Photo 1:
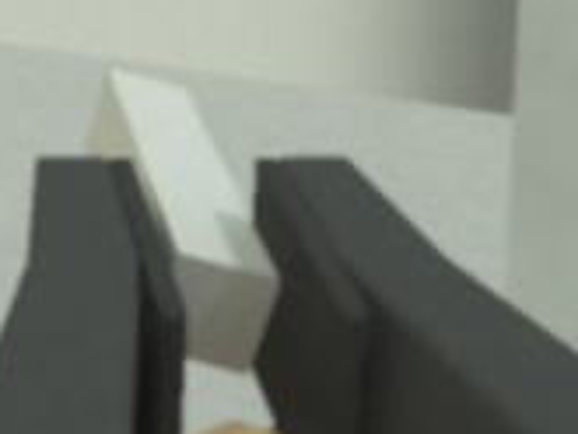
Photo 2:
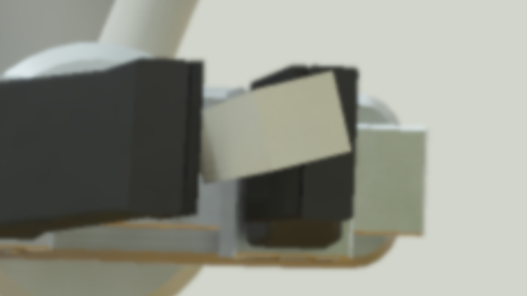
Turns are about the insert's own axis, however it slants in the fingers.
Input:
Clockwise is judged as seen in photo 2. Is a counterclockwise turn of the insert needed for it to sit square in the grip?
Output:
no

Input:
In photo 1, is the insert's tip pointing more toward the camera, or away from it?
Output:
away

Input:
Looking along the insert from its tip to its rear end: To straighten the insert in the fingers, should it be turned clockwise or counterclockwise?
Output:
clockwise
